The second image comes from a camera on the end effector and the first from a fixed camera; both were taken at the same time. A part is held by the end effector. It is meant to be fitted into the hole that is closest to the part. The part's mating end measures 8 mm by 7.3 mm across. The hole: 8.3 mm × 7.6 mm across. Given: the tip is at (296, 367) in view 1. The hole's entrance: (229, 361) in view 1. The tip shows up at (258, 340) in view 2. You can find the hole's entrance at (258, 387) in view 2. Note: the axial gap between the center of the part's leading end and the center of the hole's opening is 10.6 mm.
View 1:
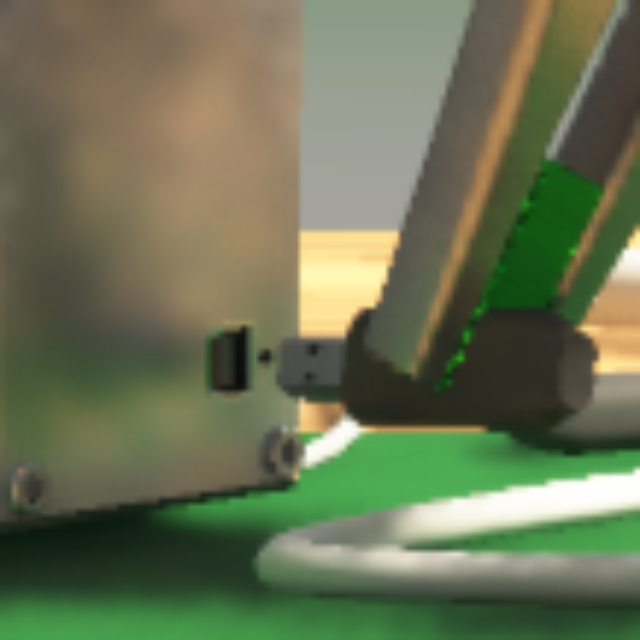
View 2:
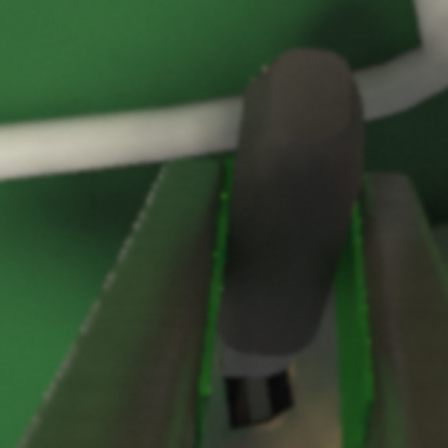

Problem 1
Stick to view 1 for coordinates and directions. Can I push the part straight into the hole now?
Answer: No. Tilt the part's tail end 4° down in the image, pivoting on its tip. Roll it 14° counterclockwise, as seen from its tail end. Move the part 1.0 mm towards the camera. Then slide it straight in.
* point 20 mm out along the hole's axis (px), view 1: (347, 373)
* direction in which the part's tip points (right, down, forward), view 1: [-0.64, -0.07, 0.76]
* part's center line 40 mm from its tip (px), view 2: (304, 124)
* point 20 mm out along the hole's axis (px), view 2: (277, 291)
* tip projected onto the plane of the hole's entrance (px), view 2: (249, 388)
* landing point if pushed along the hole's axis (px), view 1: (234, 360)
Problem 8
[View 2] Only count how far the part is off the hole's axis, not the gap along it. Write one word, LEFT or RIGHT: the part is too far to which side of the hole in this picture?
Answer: LEFT
